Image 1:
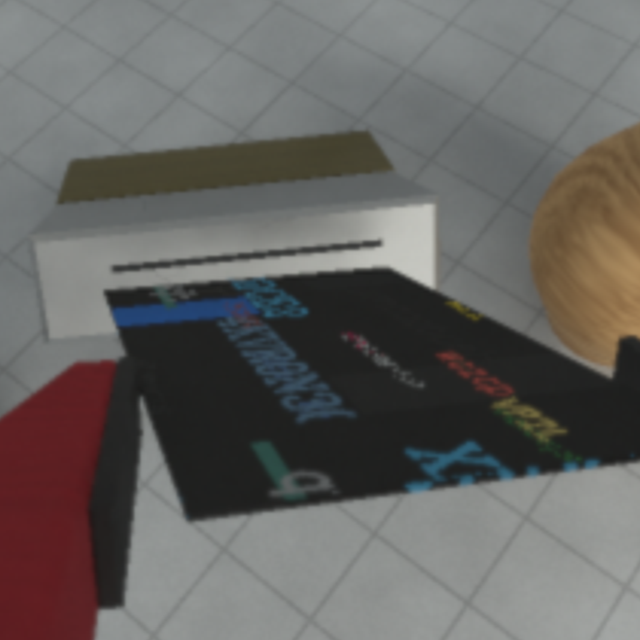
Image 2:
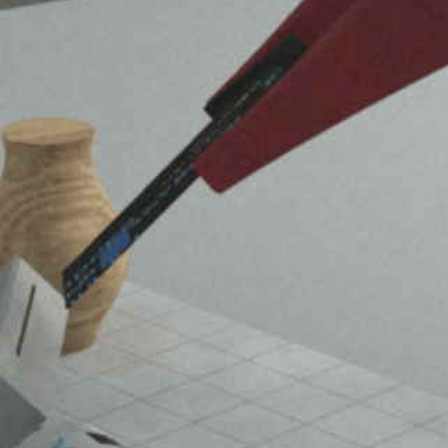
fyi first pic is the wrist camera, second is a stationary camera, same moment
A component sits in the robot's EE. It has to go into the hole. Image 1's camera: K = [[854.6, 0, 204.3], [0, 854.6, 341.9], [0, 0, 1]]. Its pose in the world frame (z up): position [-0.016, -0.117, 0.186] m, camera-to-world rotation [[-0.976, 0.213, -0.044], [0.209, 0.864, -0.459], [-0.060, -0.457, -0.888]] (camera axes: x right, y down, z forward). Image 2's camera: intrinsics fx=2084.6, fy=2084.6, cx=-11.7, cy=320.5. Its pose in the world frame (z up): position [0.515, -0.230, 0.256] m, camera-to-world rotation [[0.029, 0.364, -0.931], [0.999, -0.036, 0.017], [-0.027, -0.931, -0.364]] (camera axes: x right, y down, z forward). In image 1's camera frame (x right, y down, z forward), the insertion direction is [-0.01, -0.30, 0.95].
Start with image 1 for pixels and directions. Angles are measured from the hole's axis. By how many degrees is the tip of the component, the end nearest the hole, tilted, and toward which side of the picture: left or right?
11° to the left

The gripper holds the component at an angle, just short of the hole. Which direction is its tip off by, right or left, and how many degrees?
Left, 11 degrees

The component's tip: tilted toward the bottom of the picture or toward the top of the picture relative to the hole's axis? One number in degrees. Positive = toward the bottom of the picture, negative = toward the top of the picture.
1

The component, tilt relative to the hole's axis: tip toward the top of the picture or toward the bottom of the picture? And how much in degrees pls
1° down

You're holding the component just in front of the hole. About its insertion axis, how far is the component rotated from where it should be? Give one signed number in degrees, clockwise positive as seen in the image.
+3°

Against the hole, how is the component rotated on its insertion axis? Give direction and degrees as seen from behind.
Clockwise 3°

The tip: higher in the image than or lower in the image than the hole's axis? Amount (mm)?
1 mm lower

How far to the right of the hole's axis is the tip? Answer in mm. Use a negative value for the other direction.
0
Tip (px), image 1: (249, 279)
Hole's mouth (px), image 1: (246, 256)
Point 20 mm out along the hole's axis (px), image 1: (252, 279)
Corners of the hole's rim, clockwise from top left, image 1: (114, 265), (377, 240), (378, 247), (115, 272)
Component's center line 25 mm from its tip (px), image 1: (287, 313)
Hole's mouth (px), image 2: (26, 318)
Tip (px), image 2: (64, 290)
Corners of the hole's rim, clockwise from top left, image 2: (32, 284), (36, 288), (19, 356), (15, 352)
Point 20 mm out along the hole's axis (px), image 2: (75, 272)
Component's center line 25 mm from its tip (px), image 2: (126, 227)
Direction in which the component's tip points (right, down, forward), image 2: [-0.69, 0.70, 0.16]
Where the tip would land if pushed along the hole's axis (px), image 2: (29, 322)
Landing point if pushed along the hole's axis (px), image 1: (245, 263)
